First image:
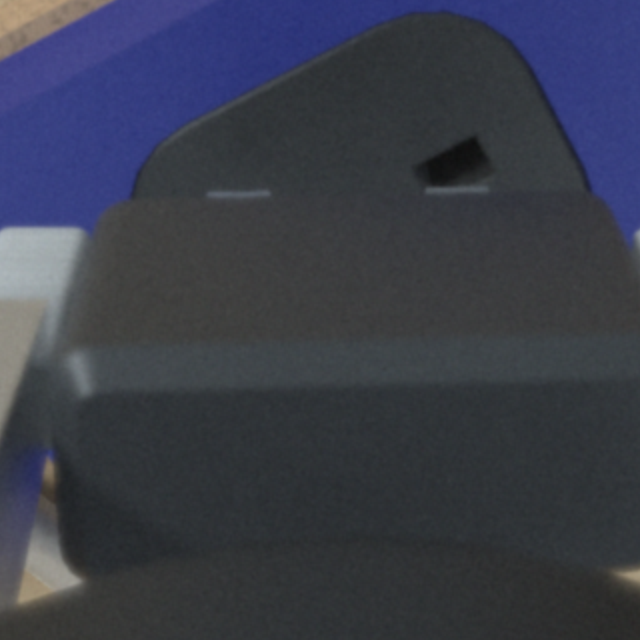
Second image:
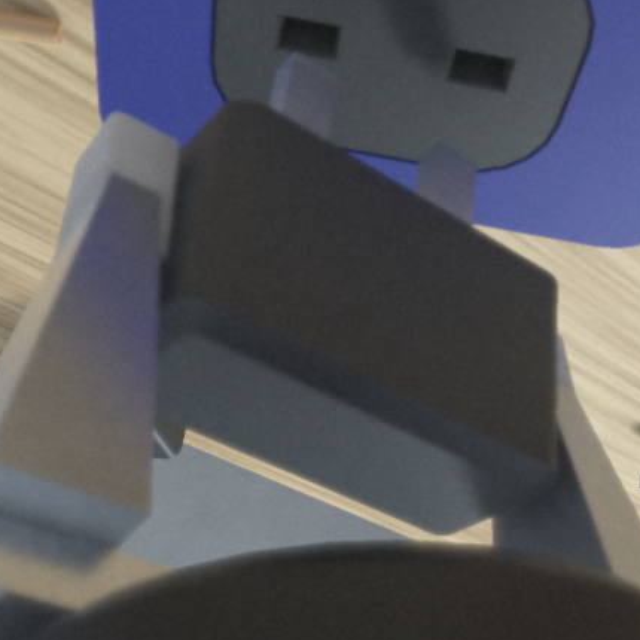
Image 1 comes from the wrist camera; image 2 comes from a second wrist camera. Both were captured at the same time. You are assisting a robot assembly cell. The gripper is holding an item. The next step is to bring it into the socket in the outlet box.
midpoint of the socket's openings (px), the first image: x=364, y=217
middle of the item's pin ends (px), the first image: x=348, y=205
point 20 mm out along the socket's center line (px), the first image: x=376, y=312
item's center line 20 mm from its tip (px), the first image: x=356, y=300
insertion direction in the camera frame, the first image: [-0.06, -0.32, 0.95]
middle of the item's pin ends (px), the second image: x=381, y=116
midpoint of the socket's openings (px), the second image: x=394, y=54
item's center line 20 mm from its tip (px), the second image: x=362, y=238
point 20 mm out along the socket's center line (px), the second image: x=378, y=168
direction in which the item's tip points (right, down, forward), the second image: [0.11, -0.78, 0.61]
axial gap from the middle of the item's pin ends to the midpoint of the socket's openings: 6.3 mm
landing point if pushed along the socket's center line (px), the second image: x=385, y=82
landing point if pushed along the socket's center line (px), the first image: x=345, y=179

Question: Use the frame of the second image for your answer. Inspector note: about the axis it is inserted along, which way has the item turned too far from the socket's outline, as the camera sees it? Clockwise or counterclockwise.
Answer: clockwise

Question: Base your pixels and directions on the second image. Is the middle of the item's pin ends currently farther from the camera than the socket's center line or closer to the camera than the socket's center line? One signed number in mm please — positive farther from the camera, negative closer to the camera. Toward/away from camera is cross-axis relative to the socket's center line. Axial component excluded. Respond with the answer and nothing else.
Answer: 4.9

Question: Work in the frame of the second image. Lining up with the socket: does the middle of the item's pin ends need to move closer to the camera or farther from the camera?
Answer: closer

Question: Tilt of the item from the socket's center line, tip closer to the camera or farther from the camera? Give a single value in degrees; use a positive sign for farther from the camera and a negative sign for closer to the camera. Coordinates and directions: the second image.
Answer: -1.2

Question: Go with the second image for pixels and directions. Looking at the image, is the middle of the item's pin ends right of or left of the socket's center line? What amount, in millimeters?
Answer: 0.6 mm left
